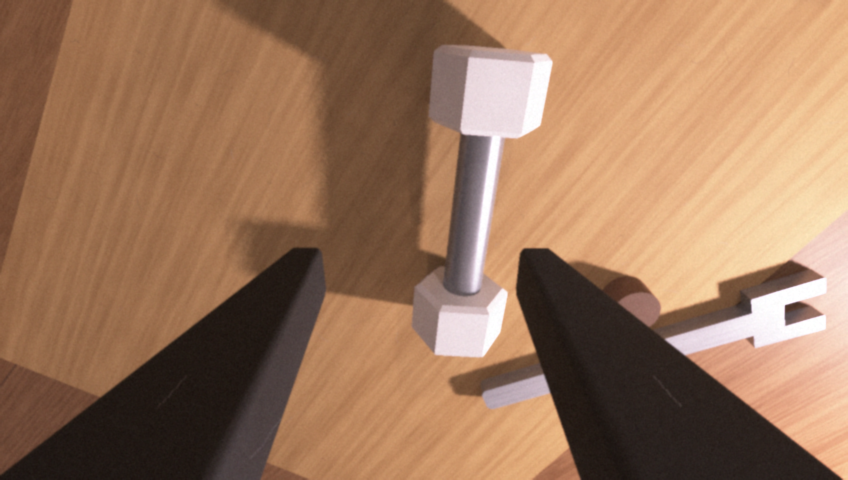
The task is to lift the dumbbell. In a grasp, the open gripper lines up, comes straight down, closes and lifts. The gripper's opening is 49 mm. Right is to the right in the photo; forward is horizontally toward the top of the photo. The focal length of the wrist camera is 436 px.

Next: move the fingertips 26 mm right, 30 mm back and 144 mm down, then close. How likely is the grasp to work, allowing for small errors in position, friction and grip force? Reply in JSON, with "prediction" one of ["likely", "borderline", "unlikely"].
{"prediction": "borderline"}

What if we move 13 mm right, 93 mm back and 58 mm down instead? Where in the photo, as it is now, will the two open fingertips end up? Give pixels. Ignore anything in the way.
[397, 380] and [502, 380]

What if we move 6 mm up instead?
[319, 283] and [522, 283]

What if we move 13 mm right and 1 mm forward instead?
[373, 268] and [567, 268]

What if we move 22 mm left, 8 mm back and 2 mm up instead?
[239, 301] and [430, 301]
